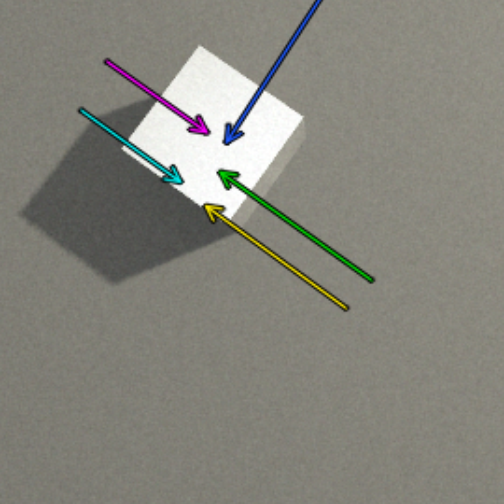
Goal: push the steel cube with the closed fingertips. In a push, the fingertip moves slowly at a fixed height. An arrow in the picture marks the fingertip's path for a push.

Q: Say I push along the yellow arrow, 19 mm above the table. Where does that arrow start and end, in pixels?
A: From [346, 308] to [206, 206]

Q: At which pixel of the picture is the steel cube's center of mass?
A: [220, 142]

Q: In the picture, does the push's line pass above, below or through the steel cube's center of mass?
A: Below it

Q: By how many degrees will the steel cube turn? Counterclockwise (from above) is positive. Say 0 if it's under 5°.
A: -30
